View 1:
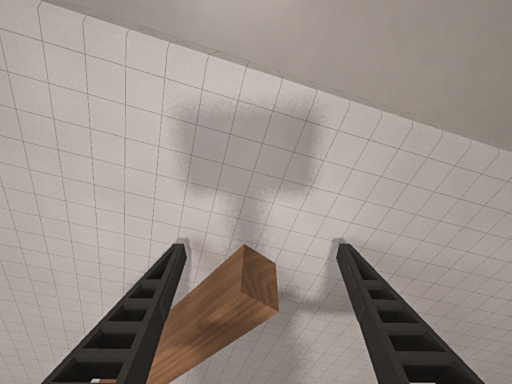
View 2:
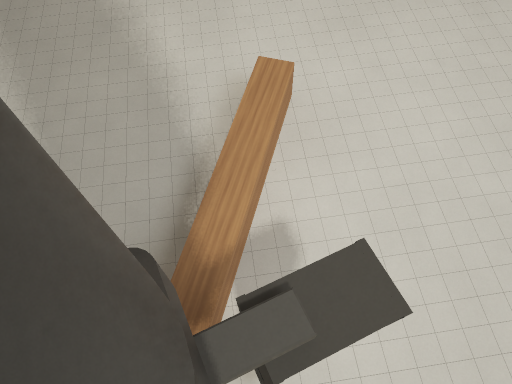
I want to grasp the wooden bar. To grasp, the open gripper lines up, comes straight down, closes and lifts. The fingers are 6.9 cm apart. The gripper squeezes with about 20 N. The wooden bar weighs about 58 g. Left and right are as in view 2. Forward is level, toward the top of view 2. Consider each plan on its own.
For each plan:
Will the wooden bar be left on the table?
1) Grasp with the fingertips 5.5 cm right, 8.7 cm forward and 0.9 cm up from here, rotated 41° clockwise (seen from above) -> Yes
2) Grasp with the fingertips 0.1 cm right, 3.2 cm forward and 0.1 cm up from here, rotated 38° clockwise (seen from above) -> No
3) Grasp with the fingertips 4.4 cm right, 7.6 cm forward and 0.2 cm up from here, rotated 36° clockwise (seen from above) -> Yes
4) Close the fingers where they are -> Yes
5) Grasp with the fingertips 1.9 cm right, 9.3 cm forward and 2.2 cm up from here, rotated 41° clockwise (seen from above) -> Yes
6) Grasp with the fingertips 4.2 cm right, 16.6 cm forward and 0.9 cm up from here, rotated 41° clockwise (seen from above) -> No
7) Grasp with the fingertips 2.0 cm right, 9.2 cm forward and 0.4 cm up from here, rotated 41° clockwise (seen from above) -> No
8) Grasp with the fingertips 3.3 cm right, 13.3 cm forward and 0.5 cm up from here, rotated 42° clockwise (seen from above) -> No
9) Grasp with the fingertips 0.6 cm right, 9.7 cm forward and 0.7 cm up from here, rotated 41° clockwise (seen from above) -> No
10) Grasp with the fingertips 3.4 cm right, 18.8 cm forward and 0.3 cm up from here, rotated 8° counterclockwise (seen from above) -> Yes
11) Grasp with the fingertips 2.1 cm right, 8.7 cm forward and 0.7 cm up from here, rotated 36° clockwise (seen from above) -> No
